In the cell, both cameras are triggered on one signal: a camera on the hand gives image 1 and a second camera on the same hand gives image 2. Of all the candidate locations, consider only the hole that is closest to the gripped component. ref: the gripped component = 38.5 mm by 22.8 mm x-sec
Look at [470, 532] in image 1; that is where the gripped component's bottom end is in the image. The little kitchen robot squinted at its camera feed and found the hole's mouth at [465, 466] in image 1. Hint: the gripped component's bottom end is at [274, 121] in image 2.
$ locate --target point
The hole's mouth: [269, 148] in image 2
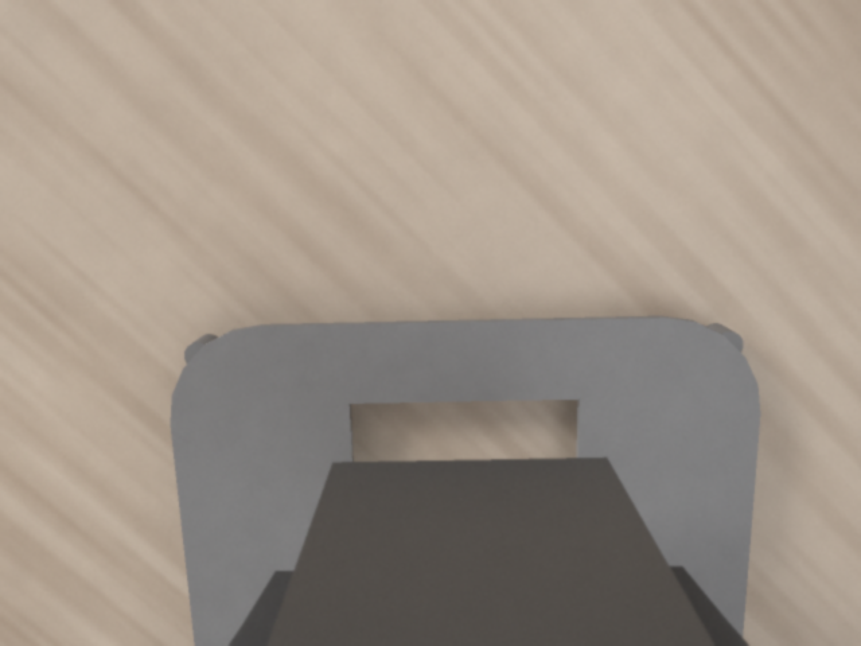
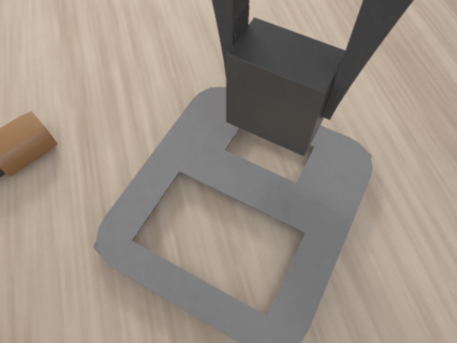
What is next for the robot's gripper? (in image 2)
It's lined up and straight, so guide it straight in.
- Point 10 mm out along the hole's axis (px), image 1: [467, 491]
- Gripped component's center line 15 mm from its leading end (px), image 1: [475, 592]
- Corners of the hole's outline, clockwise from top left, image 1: [349, 403], [579, 399], [576, 526], [355, 529]
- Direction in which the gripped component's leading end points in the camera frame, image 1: [0.02, -0.22, 0.98]
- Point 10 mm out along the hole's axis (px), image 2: [271, 137]
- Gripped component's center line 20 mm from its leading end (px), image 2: [280, 92]
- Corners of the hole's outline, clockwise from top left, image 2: [246, 116], [314, 146], [296, 182], [224, 150]
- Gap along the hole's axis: 23 mm
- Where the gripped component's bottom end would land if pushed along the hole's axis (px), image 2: [269, 148]
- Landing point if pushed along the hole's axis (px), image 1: [465, 466]
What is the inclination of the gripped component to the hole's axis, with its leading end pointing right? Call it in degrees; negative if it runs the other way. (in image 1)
0
